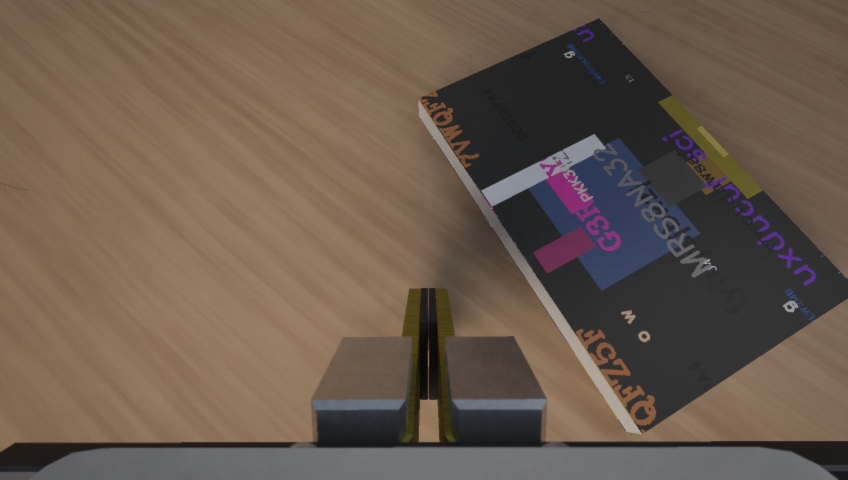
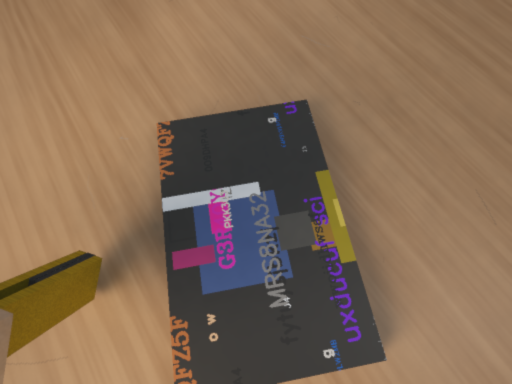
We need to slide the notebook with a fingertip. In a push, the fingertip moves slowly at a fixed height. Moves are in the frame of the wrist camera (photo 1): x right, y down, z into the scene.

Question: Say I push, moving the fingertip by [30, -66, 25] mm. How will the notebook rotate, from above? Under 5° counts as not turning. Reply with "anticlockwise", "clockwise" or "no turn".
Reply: clockwise
